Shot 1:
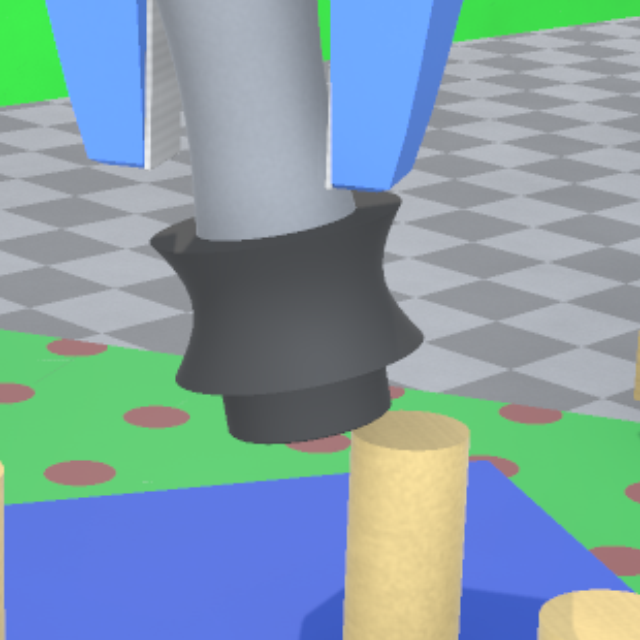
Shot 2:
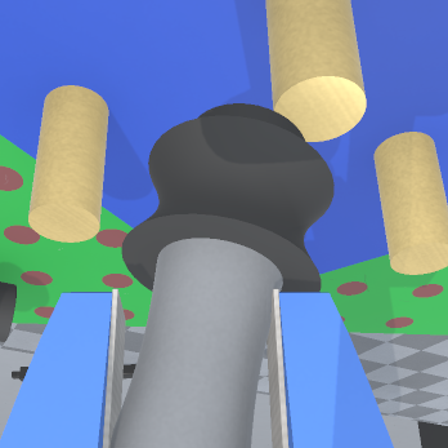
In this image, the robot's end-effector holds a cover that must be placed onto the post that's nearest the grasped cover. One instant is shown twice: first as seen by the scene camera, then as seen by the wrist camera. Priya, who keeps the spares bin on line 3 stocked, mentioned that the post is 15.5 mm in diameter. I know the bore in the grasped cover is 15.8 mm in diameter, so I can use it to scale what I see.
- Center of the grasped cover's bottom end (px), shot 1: x=310, y=417
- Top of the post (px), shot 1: x=410, y=430
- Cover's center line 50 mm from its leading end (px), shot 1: x=244, y=35
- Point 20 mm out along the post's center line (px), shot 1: x=418, y=283
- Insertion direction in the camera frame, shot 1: [-0.05, 0.96, 0.26]
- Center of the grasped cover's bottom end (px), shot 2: x=247, y=146
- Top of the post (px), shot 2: x=319, y=111
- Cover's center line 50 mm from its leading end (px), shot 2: x=187, y=416
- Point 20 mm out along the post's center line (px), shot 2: x=330, y=209
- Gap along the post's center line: 2.3 mm
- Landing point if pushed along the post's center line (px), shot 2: x=247, y=136
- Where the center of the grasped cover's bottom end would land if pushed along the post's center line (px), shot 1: x=309, y=434
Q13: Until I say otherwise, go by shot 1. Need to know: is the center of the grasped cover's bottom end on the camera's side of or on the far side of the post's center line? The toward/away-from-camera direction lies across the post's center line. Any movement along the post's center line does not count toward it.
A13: Camera's side
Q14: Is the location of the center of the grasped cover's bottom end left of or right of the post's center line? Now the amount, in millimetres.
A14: Left, 13.1 mm
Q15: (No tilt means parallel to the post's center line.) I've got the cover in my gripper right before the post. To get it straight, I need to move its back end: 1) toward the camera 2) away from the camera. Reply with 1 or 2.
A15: 1
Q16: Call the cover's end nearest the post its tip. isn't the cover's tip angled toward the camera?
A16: yes
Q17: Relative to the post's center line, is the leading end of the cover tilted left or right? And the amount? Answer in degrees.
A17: Right, 12 degrees
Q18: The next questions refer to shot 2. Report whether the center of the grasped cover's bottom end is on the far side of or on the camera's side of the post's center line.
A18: Far side
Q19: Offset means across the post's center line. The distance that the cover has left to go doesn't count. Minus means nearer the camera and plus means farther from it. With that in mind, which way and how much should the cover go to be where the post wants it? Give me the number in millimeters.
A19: -4.1 mm
